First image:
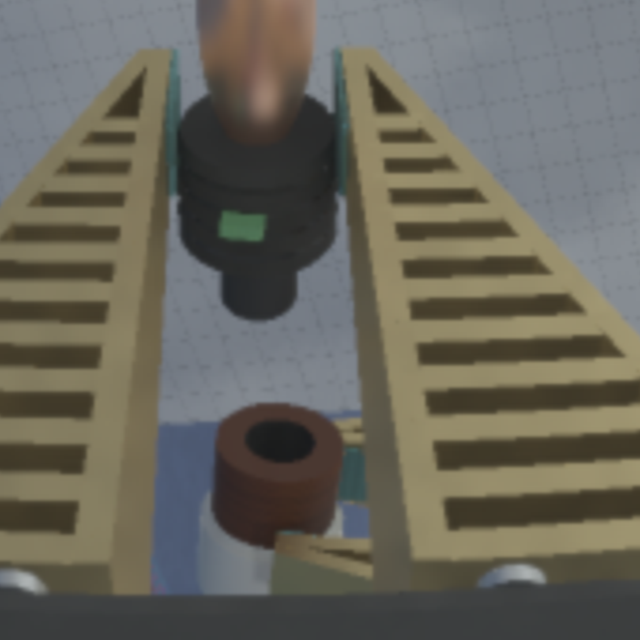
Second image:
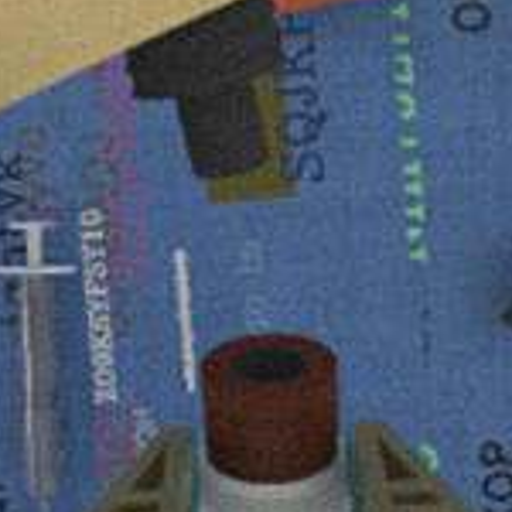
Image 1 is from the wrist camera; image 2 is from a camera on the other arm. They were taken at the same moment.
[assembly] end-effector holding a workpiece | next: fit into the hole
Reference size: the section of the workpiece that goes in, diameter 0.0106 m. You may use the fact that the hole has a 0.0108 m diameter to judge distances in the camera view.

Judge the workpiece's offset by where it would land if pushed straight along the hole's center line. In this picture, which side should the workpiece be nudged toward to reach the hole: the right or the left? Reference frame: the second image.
It should be nudged toward the right.
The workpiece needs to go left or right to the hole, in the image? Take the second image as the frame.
Right
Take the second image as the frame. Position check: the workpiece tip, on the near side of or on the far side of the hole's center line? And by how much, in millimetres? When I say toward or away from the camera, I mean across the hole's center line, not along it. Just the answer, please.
4.8 mm to the far side
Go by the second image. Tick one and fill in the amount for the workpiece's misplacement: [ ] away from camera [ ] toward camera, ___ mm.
Away from camera, 4.8 mm
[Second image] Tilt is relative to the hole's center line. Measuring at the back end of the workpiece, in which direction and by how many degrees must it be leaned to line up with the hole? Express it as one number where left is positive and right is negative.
-10°
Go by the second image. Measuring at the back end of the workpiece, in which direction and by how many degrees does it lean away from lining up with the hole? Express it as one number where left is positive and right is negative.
+10°
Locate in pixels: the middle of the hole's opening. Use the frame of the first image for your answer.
x=280, y=440
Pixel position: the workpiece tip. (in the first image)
x=258, y=297
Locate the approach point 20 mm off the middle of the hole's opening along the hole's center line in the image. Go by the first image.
x=291, y=332
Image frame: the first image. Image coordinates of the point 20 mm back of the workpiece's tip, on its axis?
x=257, y=183
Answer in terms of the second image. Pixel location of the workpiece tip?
x=232, y=166
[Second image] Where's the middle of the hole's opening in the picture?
x=269, y=364
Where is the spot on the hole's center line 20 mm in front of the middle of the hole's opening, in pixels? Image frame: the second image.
x=263, y=231
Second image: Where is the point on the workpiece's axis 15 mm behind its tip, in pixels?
x=205, y=60
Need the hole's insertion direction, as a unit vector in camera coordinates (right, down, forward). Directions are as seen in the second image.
[0.05, 0.88, 0.47]
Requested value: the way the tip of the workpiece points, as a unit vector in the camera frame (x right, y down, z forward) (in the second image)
[0.23, 0.88, 0.42]
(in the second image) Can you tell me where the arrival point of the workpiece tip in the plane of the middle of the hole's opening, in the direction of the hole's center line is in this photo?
x=241, y=349
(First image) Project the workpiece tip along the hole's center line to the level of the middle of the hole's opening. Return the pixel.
x=245, y=451
